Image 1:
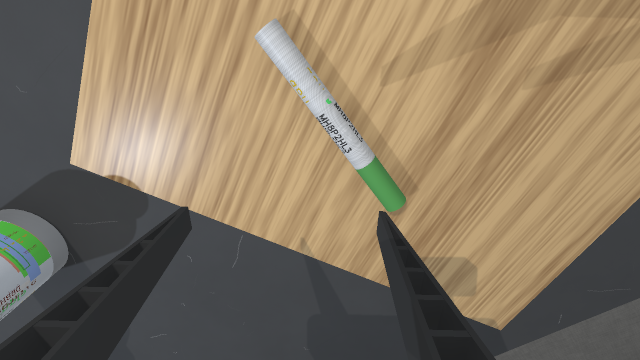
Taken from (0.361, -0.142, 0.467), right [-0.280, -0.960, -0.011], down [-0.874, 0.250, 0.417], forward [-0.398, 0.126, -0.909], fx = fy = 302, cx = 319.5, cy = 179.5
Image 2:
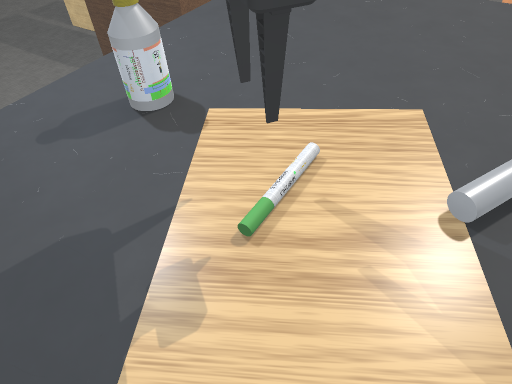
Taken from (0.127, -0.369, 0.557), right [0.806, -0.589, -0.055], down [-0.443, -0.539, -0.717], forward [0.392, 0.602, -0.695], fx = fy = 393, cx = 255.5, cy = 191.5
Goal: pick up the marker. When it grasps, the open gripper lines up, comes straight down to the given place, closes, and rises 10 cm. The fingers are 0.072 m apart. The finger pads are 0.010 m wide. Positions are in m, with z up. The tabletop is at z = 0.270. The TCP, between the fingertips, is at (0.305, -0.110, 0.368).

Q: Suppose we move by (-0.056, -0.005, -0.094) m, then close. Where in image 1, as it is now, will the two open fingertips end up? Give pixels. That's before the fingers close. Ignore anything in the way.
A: (282, 210) and (379, 213)

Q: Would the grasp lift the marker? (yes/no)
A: no
